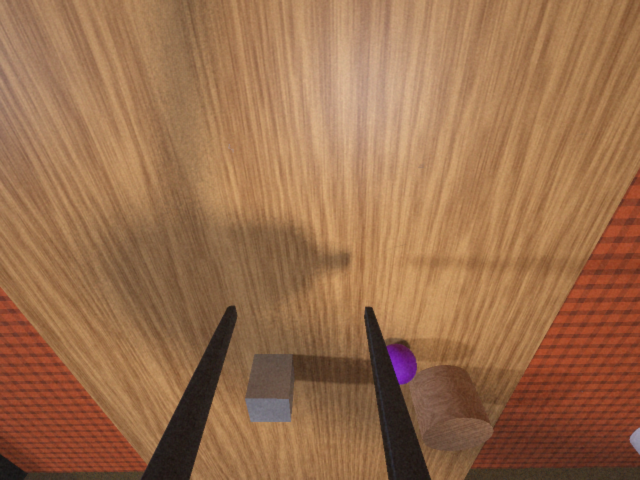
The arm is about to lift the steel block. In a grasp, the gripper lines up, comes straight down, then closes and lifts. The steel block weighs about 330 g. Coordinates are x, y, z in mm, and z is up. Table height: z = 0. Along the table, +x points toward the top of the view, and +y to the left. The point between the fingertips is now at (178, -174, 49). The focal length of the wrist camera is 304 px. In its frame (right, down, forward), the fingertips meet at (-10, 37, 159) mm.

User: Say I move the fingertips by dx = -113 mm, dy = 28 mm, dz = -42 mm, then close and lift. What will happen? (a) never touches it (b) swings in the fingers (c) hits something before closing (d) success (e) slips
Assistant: d

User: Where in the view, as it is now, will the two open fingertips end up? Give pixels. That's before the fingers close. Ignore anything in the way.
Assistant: (234, 367) and (314, 367)
